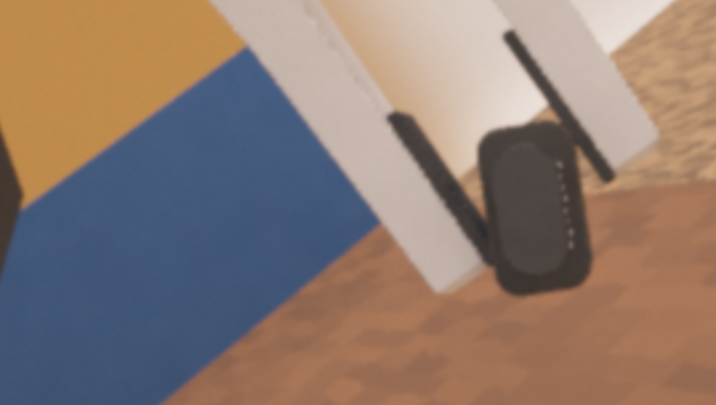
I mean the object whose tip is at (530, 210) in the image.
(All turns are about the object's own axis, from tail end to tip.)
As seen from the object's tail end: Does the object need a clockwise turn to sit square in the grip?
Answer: yes
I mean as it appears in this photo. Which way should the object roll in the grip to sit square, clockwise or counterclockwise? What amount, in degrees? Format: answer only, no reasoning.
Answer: counterclockwise, 26°
